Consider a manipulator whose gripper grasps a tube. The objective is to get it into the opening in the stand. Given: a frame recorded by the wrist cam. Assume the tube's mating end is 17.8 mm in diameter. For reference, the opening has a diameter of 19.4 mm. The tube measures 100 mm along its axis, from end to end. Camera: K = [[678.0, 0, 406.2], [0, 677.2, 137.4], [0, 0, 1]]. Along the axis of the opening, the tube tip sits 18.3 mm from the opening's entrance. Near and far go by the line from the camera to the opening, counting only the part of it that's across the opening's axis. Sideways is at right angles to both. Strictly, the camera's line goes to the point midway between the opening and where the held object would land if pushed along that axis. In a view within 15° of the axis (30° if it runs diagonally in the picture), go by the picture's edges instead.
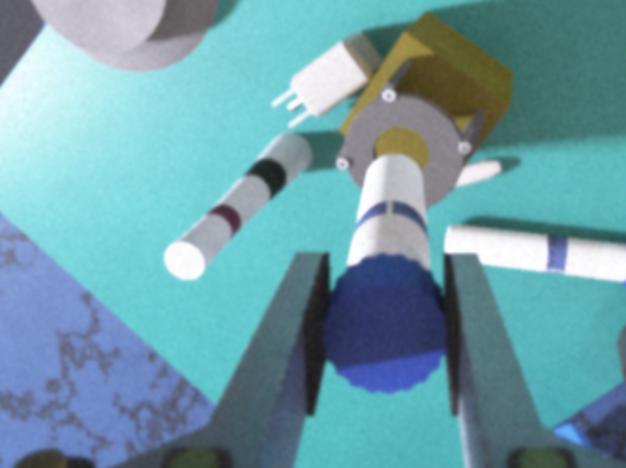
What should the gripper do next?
Tilt the tube's tail end 6 degrees left and 9 degrees away from the camera, pivoting on its leading end. Move the tube 2.2 mm left and 1.6 mm towards the camera. Then slide it straight in.
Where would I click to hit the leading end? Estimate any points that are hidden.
[394, 180]
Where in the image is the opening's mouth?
[400, 153]
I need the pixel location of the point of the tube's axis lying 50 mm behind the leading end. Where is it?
[391, 236]
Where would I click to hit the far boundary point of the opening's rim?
[388, 177]
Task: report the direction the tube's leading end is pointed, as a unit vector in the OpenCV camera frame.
[0.00, -0.21, 0.98]
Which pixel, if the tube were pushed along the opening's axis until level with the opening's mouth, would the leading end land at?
[404, 160]
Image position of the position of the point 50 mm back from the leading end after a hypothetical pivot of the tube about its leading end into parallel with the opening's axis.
[358, 253]
